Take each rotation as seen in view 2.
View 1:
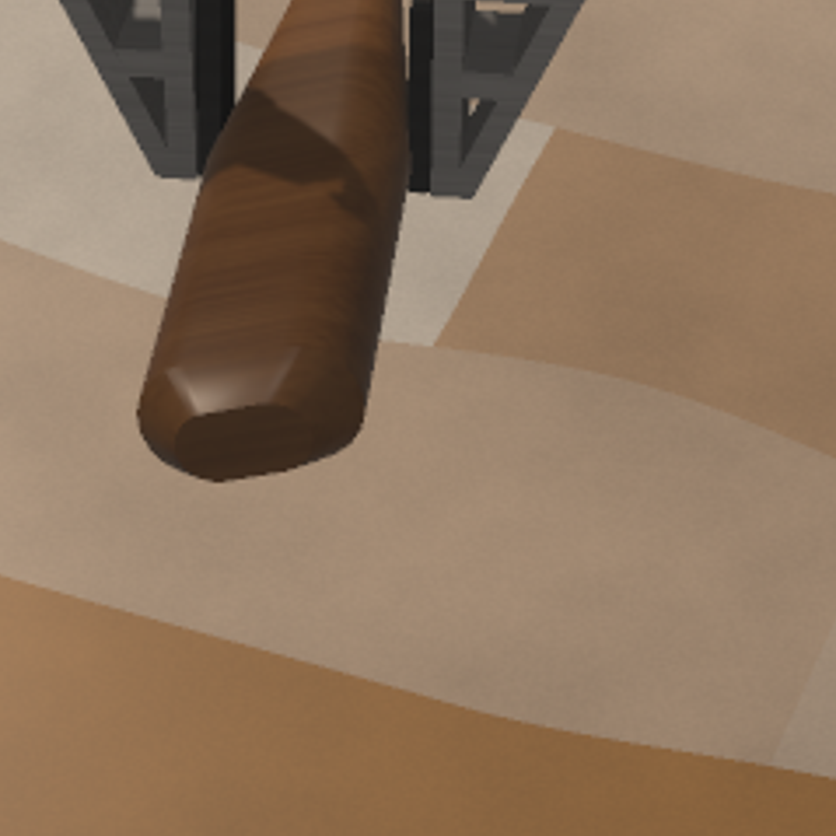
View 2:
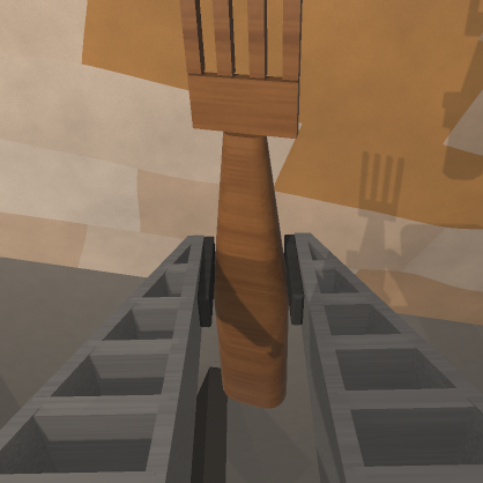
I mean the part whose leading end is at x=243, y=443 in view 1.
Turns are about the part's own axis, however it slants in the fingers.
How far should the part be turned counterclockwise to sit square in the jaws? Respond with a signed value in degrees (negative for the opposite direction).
15.8
